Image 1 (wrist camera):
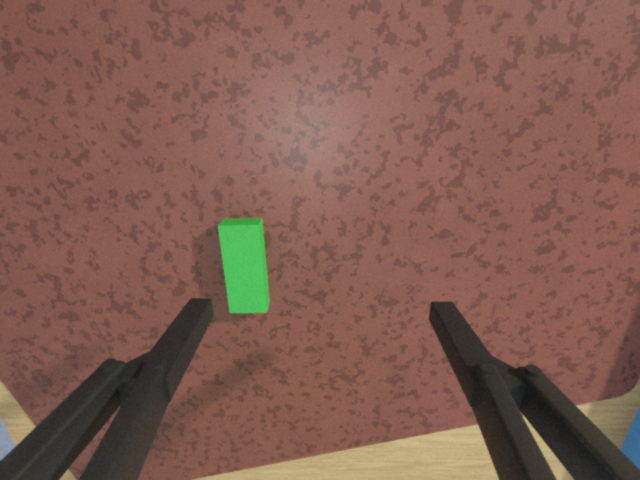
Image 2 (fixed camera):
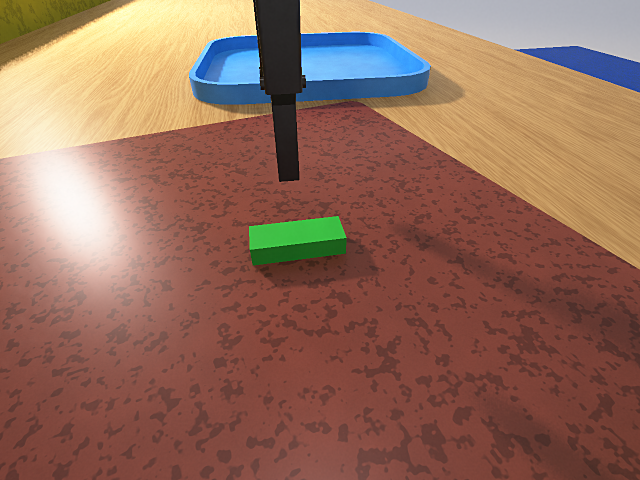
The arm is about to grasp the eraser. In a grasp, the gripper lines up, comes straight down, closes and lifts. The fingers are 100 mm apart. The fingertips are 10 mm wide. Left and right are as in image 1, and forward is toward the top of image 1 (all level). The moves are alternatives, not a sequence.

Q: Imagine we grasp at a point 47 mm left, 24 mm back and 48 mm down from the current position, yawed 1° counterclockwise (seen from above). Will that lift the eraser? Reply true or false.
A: true

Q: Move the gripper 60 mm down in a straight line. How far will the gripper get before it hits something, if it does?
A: About 44 mm

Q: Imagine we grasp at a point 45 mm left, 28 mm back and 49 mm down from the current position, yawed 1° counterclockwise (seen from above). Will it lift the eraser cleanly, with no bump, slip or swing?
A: Yes.
